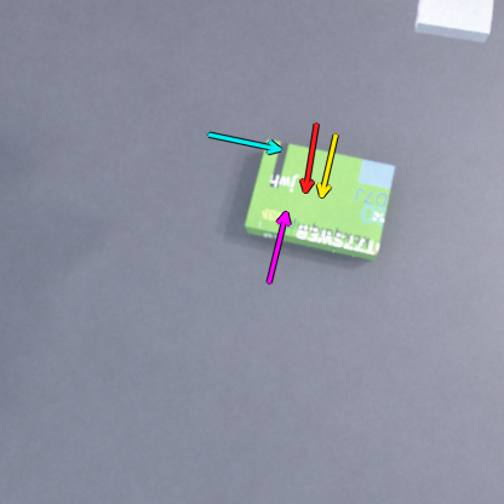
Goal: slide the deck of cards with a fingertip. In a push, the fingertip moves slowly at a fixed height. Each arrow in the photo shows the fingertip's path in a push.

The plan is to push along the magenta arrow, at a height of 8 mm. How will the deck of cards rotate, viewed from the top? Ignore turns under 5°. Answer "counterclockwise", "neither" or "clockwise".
clockwise

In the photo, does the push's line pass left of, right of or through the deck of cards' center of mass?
Left of it

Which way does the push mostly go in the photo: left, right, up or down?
up

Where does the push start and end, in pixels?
From (269, 281) to (285, 213)
